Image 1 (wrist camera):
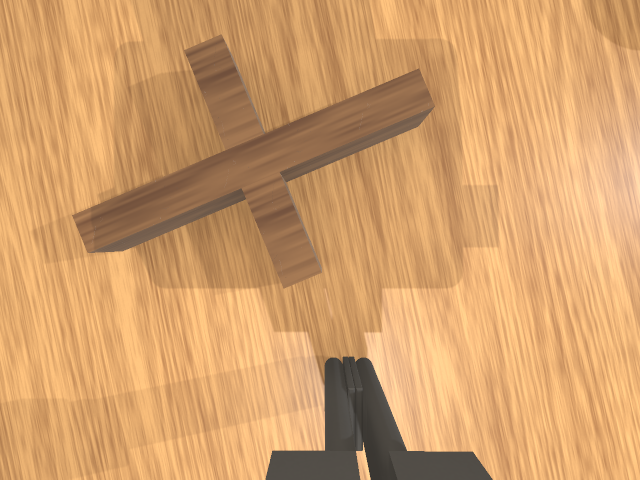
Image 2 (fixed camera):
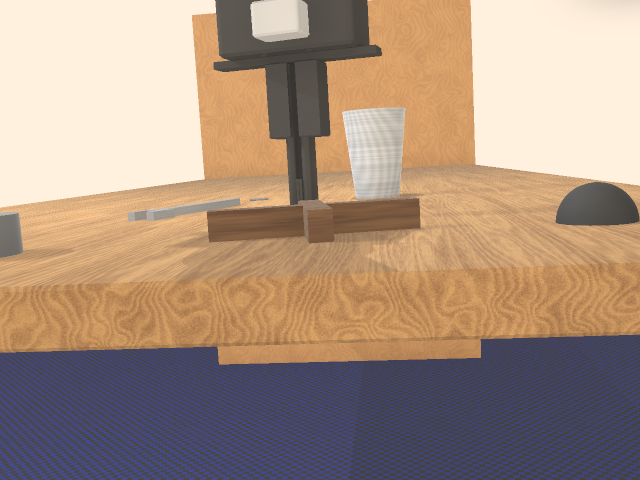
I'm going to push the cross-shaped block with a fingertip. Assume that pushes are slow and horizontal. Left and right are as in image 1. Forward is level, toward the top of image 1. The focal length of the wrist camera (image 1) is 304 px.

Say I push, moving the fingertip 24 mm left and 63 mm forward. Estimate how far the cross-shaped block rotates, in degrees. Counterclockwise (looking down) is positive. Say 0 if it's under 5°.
0

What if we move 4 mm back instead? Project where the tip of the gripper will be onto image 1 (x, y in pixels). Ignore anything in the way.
(348, 390)

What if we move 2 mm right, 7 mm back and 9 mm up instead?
(356, 410)

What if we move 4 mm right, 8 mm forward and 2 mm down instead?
(358, 359)
